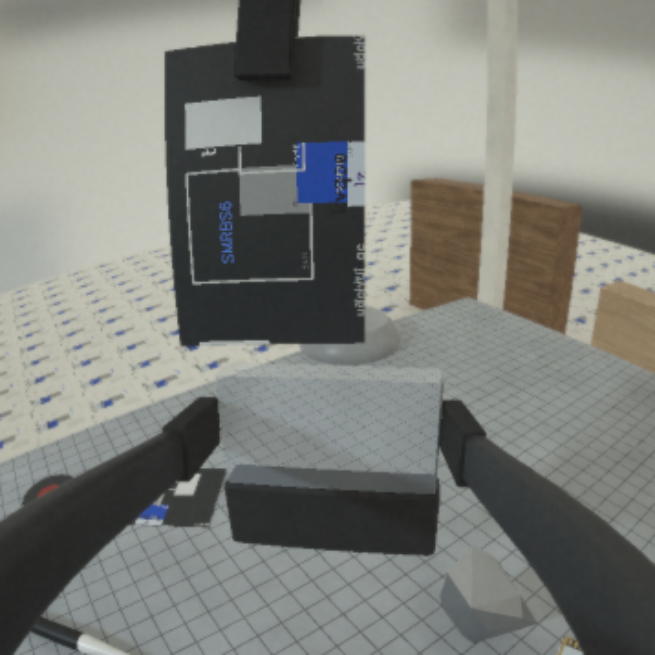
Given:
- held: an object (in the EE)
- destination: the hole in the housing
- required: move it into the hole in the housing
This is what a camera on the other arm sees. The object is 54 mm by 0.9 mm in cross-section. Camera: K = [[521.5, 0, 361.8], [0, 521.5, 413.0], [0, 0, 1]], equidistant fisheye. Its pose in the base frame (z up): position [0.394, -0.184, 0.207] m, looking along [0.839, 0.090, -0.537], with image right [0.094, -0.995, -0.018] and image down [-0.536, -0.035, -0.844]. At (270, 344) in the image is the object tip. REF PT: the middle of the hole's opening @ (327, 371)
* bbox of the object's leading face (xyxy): [184, 342, 359, 346]

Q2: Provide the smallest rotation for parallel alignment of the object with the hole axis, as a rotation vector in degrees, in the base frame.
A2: [0, 0, 0]

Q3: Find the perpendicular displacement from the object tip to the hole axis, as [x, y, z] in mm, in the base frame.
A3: [-2.2, -17.0, 0.2]
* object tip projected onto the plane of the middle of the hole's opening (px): (271, 367)
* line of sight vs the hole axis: 70 deg

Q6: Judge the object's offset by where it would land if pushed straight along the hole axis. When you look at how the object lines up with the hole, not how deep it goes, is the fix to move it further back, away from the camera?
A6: No

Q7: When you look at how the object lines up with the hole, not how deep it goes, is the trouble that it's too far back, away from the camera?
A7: Yes

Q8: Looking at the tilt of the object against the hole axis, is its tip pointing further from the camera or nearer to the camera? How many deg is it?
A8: 0 deg

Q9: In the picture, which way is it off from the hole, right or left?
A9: left

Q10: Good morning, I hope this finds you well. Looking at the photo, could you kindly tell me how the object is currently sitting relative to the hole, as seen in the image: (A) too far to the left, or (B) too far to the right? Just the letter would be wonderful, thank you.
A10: A
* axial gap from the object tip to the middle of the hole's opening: 0.007 m

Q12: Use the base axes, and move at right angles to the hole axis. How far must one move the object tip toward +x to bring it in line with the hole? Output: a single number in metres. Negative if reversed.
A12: -0.002

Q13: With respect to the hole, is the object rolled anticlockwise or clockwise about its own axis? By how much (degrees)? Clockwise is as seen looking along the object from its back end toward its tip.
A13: anticlockwise, 6 deg

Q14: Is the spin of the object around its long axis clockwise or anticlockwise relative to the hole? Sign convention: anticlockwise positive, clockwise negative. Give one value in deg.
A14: 6

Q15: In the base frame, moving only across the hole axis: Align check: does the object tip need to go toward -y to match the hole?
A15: yes

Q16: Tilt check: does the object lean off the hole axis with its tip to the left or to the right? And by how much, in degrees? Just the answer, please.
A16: 0 deg
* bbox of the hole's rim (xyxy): [238, 368, 421, 375]

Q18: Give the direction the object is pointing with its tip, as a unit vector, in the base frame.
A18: [-0.14, 0.01, -0.99]
